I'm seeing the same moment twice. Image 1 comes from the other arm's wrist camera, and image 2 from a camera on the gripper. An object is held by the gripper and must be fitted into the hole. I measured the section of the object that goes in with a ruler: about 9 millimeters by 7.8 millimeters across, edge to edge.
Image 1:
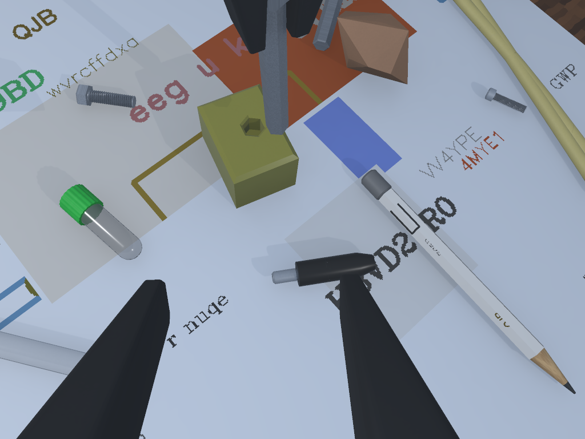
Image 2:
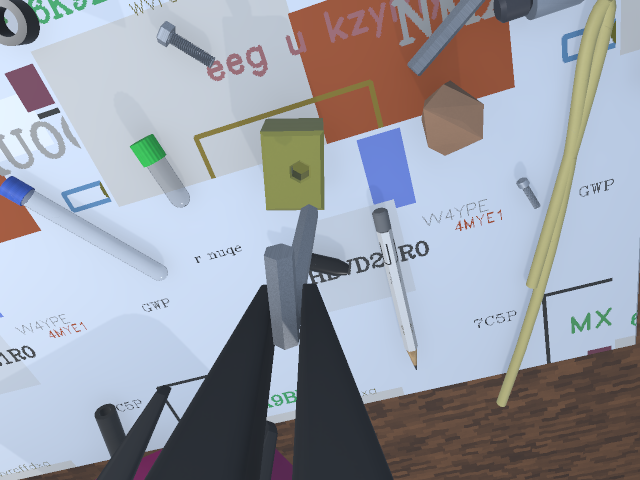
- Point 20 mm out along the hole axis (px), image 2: (298, 186)
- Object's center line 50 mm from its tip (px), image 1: (272, 53)
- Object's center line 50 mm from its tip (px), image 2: (297, 272)
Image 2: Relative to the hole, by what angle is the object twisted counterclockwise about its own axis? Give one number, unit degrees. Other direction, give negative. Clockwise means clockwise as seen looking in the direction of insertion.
1
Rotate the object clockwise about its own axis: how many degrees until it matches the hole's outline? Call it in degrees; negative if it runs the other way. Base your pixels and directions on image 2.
1
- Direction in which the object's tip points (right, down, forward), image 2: [0.07, -0.50, 0.86]
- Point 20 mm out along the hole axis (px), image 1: (253, 99)
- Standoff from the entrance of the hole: 17.7 mm
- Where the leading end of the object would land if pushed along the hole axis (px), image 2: (310, 197)
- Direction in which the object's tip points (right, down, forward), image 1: [0.00, 0.30, 0.95]
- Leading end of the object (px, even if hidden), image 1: (277, 126)
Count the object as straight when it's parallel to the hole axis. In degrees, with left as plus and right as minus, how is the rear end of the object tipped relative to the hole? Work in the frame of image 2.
+4°
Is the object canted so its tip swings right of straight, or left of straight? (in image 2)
Right
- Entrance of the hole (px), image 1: (253, 125)
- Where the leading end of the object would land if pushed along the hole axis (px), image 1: (276, 147)
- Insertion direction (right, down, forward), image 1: [-0.05, 0.36, 0.93]
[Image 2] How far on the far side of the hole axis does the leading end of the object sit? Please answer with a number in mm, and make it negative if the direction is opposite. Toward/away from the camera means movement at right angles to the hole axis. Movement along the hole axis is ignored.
13.1
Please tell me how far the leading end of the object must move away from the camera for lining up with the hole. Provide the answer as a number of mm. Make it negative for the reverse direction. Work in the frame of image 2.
-13.1
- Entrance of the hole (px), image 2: (300, 172)
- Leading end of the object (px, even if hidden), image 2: (309, 212)
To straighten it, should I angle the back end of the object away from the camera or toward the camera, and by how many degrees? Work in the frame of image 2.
Toward the camera, 3 degrees
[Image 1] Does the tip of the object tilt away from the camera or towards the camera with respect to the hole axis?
Away
